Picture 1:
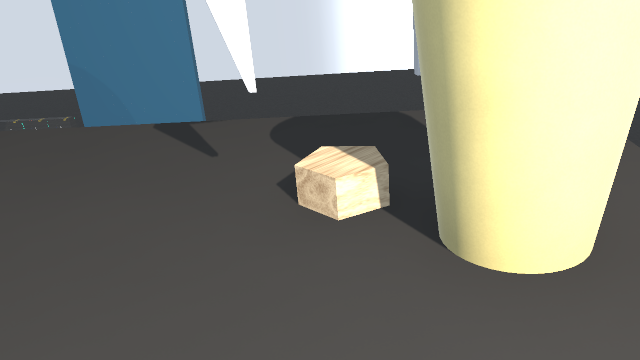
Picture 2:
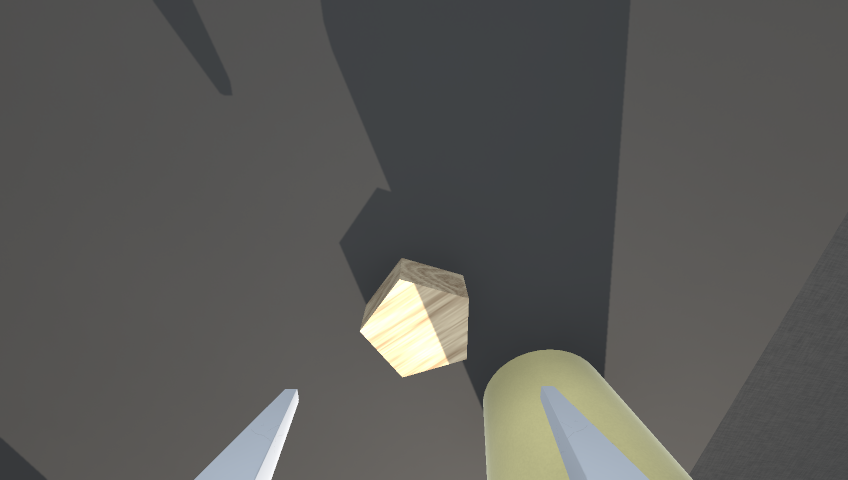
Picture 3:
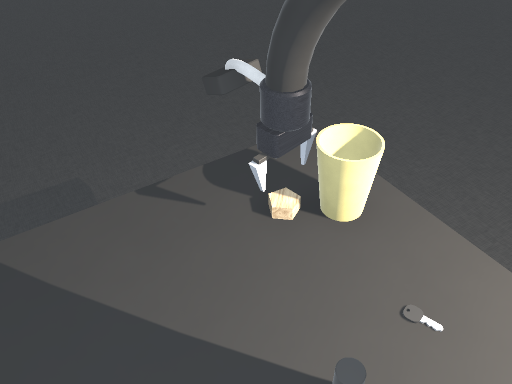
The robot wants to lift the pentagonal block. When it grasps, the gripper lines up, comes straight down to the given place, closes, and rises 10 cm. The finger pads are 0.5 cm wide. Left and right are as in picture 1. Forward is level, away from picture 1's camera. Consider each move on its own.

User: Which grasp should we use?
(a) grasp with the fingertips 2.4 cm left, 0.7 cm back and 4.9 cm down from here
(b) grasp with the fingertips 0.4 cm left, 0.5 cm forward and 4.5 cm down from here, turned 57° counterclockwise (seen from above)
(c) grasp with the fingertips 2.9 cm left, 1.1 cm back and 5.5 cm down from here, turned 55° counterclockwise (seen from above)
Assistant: (b)

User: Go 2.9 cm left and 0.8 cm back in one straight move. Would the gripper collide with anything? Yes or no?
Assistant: No

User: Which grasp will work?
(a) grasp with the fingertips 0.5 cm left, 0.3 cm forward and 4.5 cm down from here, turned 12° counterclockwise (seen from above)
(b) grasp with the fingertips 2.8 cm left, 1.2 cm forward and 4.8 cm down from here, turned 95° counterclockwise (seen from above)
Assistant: (a)

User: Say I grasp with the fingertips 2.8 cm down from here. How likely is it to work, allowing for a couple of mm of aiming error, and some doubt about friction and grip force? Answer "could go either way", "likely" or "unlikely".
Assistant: unlikely

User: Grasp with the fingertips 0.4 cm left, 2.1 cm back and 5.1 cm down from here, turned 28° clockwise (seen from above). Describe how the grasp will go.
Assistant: A finger hits the cup on the way in.

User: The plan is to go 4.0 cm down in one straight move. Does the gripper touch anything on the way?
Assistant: No.

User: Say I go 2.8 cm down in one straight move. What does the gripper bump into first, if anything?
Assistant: Nothing
